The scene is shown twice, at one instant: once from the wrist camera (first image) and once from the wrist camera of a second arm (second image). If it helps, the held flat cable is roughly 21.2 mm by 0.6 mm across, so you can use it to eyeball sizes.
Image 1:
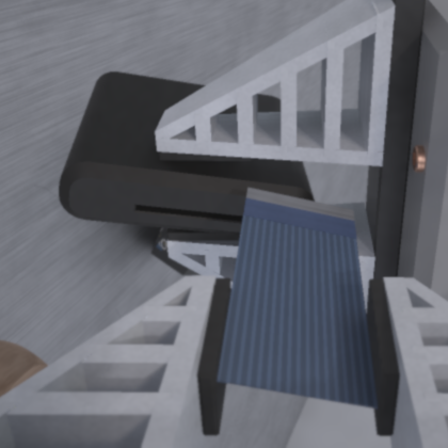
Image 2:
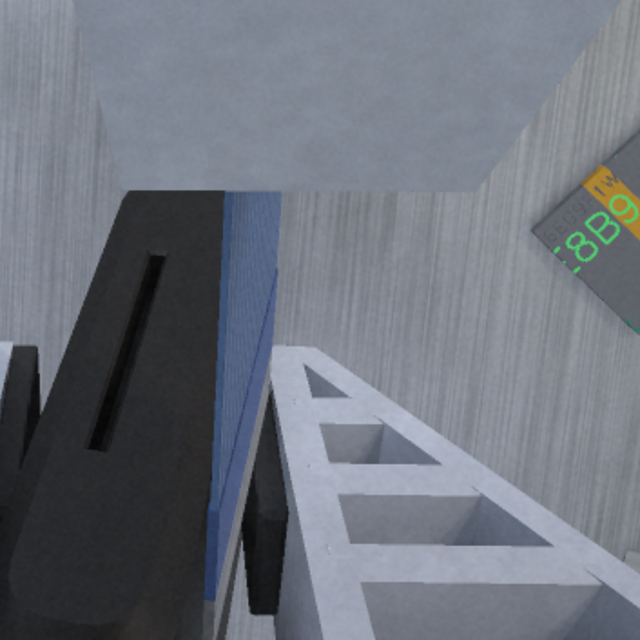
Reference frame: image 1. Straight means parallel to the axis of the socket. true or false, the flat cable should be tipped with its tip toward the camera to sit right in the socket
true
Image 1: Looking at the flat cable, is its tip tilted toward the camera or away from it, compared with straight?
away
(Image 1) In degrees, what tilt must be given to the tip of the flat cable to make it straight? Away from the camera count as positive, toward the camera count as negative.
-2°
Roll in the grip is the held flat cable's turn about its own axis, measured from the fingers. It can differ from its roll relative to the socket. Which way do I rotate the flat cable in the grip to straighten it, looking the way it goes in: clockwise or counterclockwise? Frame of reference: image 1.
counterclockwise
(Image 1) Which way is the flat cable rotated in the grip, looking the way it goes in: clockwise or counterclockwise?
clockwise
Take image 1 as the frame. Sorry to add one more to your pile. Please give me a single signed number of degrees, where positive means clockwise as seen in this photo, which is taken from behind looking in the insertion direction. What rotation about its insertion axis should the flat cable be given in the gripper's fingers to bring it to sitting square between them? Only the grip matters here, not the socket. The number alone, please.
-13
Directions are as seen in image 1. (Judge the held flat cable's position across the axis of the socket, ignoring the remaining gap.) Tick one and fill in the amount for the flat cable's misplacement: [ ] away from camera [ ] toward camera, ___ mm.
Toward camera, 5 mm
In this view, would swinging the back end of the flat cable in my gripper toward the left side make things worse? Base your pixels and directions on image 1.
Yes
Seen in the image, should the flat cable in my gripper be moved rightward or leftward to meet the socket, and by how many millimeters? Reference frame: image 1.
Leftward, 22 mm
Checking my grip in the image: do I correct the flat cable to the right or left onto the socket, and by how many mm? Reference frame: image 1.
Left, 22 mm
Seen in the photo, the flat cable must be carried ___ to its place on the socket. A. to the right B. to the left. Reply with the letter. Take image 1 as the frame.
B
